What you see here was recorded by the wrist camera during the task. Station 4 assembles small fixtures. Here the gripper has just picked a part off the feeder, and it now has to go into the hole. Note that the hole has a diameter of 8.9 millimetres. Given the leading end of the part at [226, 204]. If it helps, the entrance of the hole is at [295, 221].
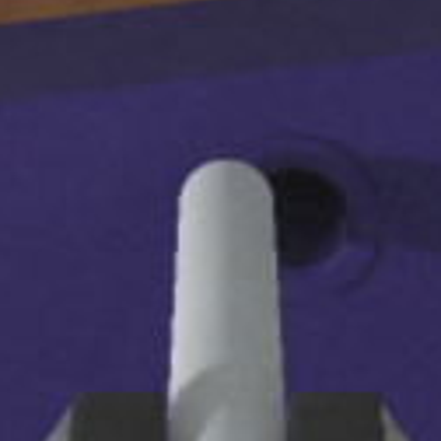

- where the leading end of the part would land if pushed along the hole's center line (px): [231, 187]
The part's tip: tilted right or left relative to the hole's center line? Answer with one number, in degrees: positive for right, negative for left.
-6
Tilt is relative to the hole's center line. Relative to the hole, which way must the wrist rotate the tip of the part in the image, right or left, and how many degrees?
Right, 6 degrees
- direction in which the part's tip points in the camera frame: [0.00, -0.18, 0.98]
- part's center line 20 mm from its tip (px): [226, 309]
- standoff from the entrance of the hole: 0.0038 m
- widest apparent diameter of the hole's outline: 105 px
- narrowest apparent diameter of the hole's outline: 98 px
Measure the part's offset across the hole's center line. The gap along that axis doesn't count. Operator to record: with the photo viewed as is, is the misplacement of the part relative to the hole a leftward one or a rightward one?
Leftward
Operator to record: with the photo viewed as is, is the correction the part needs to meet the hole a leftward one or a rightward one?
Rightward
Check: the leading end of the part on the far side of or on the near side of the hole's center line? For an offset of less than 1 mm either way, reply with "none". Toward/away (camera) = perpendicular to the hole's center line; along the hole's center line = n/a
near side
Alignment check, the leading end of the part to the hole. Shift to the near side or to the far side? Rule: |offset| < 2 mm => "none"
none
